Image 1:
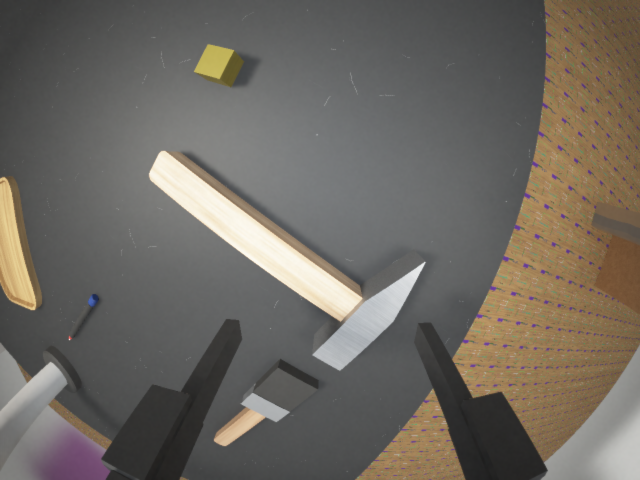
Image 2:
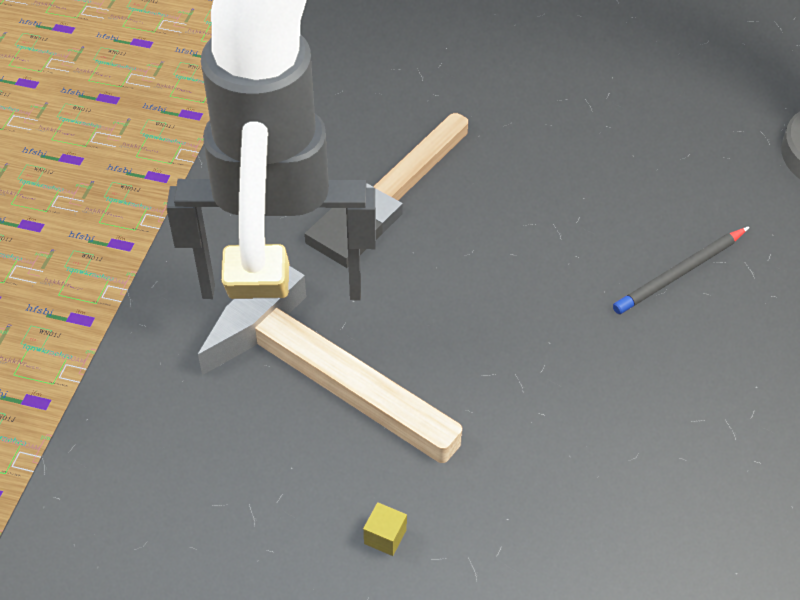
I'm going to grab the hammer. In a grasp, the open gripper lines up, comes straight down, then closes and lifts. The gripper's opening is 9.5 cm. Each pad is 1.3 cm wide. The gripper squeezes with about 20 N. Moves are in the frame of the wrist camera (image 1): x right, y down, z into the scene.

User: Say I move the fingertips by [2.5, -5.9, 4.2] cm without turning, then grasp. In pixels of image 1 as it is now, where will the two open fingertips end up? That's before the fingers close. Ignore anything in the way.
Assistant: [293, 225] and [430, 227]

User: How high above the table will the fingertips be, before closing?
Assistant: 0.3 cm

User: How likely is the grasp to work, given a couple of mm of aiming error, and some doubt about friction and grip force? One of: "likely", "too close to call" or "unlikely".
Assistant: unlikely

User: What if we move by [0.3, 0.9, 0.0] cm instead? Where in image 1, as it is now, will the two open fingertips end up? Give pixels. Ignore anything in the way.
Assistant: [247, 345] and [419, 347]

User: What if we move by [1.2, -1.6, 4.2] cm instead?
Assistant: [273, 287] and [412, 288]

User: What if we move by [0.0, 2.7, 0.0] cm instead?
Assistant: [244, 372] and [411, 375]

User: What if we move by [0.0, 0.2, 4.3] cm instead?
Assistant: [258, 312] and [394, 315]

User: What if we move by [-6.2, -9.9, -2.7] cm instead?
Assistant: [122, 145] and [295, 123]

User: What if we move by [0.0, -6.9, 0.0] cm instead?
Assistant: [238, 202] and [419, 204]

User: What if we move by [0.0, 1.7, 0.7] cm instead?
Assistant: [246, 352] and [409, 355]

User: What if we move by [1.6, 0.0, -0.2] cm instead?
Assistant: [268, 332] and [443, 330]
